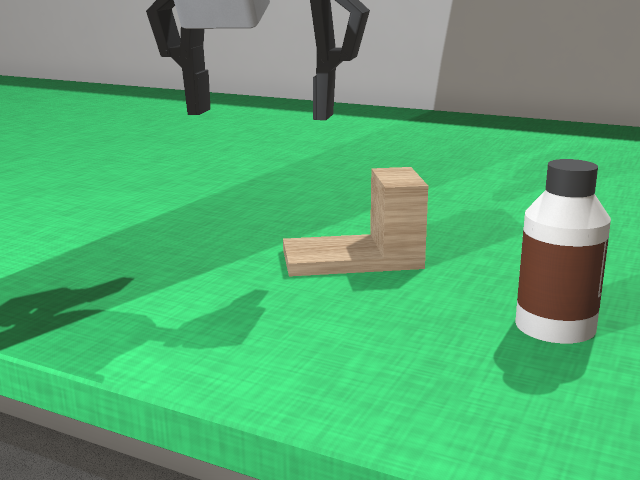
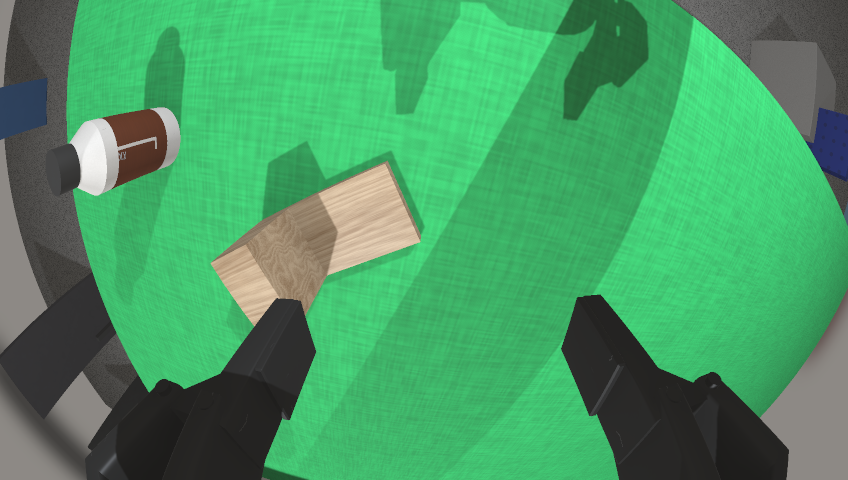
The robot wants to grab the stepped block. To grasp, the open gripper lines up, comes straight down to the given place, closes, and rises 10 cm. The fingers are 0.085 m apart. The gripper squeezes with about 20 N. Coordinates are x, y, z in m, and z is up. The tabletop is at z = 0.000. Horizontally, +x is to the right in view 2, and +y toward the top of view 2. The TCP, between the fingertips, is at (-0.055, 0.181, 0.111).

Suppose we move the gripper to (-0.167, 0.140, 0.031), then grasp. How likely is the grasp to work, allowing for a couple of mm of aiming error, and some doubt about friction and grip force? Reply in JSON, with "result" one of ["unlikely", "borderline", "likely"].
{"result": "likely"}

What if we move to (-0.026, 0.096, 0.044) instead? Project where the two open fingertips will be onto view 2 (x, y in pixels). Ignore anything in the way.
(413, 359) and (539, 353)

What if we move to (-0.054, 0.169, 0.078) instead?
(341, 300) and (536, 298)

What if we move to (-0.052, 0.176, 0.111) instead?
(320, 339) and (570, 335)

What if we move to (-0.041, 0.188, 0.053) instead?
(376, 236) and (552, 234)
